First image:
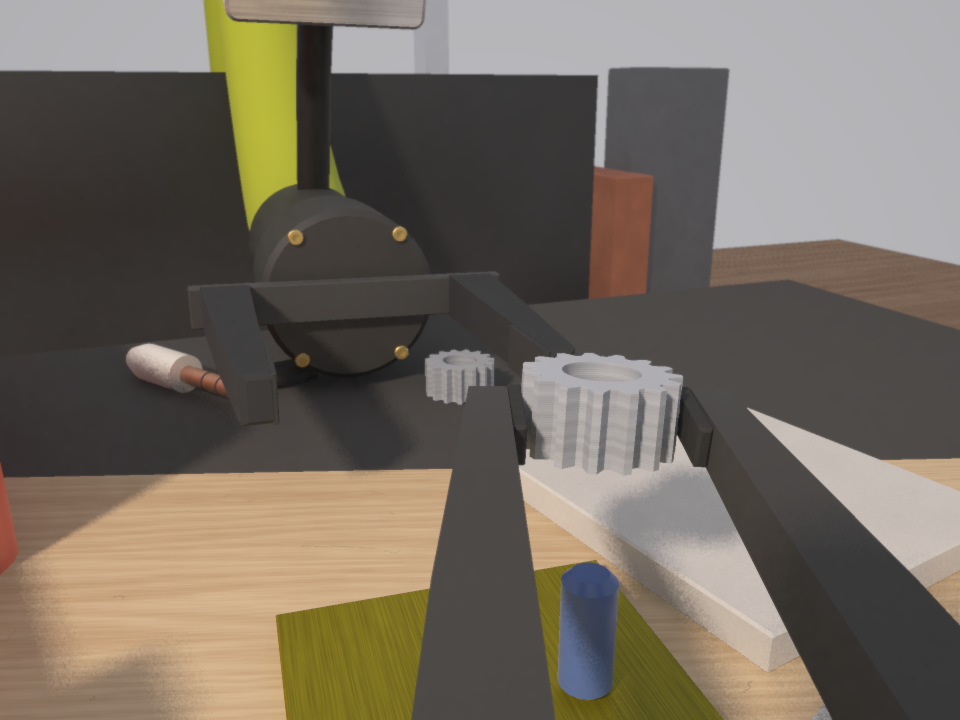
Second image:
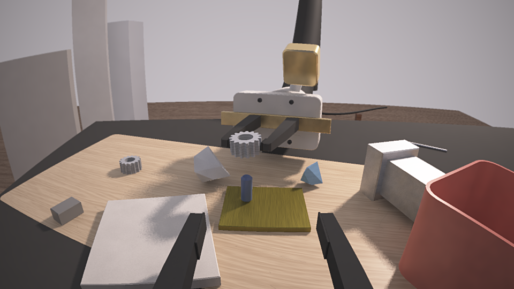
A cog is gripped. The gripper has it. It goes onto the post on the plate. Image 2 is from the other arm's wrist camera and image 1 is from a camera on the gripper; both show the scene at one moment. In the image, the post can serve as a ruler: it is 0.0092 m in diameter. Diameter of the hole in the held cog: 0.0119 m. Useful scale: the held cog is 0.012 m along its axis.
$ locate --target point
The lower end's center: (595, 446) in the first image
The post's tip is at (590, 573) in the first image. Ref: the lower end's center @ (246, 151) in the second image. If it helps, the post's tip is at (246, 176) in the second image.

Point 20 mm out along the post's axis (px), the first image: (595, 459)
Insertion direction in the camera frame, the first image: [0.00, 0.95, 0.32]
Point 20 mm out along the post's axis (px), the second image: (246, 152)
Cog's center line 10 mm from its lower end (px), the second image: (245, 139)
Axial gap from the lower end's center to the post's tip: 22 mm
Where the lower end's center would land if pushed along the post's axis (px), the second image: (246, 176)
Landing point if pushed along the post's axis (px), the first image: (589, 569)
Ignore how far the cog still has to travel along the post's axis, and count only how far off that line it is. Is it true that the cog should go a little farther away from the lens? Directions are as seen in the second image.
Yes
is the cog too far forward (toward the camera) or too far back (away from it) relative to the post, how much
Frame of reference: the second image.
too far forward, 1 mm
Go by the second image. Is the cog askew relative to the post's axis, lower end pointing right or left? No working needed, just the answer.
Right
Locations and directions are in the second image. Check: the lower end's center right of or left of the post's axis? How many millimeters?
0 mm
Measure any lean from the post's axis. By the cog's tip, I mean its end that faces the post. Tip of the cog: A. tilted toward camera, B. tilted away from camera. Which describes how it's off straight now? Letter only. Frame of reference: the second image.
B
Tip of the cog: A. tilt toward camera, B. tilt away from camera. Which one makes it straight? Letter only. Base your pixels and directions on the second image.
A
